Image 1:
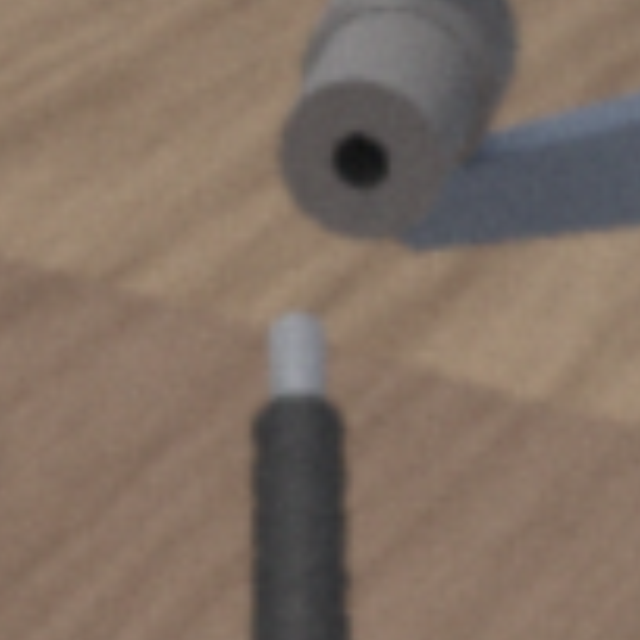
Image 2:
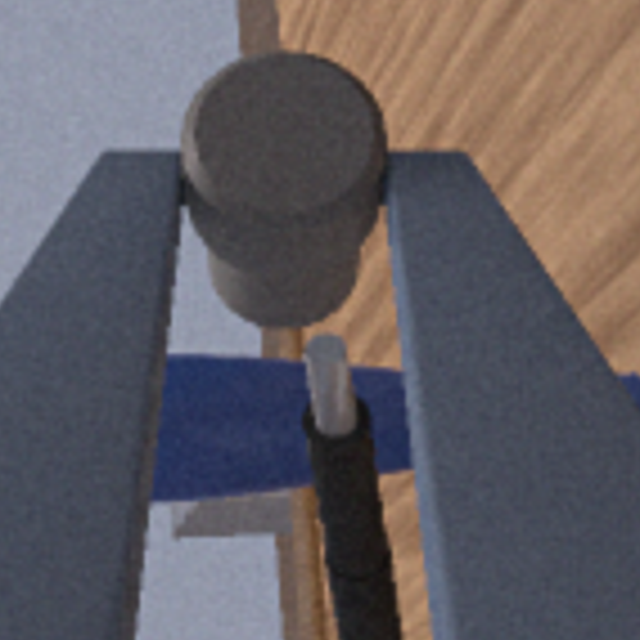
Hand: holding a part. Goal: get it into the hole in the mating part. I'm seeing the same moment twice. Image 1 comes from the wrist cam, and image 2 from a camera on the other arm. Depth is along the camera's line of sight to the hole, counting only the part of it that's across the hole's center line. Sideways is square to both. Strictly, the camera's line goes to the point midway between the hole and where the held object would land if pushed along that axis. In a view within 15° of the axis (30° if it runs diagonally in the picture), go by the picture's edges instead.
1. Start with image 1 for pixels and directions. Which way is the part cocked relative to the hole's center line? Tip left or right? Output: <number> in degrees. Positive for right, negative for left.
-15
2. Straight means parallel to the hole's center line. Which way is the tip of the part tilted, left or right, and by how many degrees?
Left, 15 degrees
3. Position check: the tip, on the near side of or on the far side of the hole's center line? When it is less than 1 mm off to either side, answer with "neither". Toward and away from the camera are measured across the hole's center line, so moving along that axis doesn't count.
Far side
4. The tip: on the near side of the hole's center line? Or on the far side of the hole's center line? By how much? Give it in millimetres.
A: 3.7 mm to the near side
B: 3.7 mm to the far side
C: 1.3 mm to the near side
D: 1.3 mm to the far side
B
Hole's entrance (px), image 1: [360, 161]
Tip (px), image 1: [297, 335]
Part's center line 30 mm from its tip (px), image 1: [300, 595]
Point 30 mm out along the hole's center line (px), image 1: [266, 349]
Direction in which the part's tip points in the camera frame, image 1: [0.01, -0.75, 0.66]
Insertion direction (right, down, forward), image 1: [0.26, -0.66, 0.71]
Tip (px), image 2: [325, 349]
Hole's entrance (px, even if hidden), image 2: [283, 260]
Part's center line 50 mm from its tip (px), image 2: [367, 613]
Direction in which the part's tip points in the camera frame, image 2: [-0.11, -0.65, -0.75]
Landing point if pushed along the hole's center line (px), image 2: [329, 259]
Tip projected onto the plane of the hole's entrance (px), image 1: [359, 209]
